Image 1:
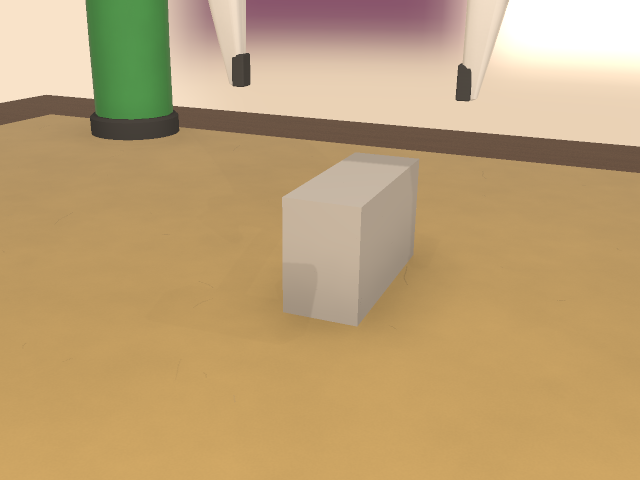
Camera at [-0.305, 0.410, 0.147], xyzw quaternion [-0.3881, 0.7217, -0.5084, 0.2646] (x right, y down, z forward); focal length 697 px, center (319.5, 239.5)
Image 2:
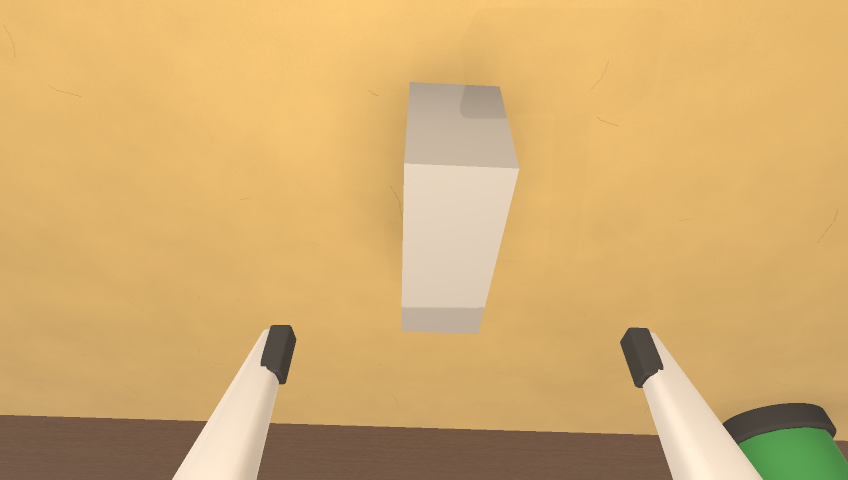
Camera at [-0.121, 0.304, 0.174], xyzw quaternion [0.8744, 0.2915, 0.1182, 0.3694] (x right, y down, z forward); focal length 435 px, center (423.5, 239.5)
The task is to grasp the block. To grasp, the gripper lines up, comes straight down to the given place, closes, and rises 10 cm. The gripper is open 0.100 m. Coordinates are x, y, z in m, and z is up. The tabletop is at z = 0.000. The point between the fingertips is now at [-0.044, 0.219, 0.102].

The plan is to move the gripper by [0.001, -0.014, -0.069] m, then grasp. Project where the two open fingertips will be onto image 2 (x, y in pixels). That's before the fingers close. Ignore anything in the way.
[317, 210] and [548, 212]

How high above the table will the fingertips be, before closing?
0.033 m

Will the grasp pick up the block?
Yes.

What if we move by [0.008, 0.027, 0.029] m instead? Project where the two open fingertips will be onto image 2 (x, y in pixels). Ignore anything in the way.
[349, 402] and [787, 406]

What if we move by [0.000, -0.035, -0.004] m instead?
[255, 364] and [534, 366]
